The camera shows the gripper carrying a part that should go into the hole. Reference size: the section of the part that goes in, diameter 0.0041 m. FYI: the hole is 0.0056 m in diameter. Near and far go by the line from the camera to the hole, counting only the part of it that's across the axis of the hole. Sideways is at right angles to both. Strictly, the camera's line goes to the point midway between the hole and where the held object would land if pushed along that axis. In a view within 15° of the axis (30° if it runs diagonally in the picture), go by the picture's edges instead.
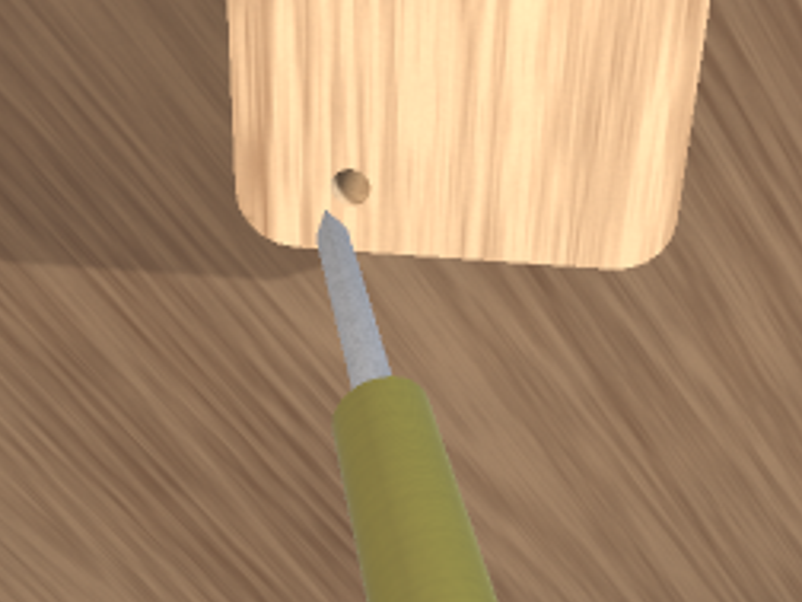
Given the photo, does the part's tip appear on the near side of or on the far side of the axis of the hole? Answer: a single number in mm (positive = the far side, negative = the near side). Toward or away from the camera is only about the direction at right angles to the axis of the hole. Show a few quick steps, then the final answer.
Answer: Leading end at [326, 212], hole at [350, 187]
Gap along the axis ≈ 6.2 mm
Pushed straight in, it lands at [335, 192]
Its miss has a component of 9.7 px to the far side
Scale that way ≈ 6.38 px/mm
Offset = 9.7 / 6.38 = 1.5 mm
Answer: 1.5
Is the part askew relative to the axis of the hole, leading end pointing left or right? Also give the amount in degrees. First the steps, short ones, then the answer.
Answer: Leading end at [326, 212]
50 mm back along its center line: [402, 492]
If it were straight, that would be at [201, 492]
The difference has a component of 185.6 px right
At about 11.63 px/mm, that's 185.6 / 11.63 = 16.0 mm
Its rear end leans asin(16.0 / 50) = 19° that way, so its leading end points left
Answer: 19 degrees left
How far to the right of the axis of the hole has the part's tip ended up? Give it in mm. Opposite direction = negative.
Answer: -1.6
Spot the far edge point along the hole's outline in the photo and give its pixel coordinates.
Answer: [343, 203]
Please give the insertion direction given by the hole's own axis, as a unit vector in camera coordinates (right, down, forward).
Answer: [0.00, -0.36, 0.93]
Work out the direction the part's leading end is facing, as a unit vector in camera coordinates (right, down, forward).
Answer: [-0.32, -0.39, 0.86]
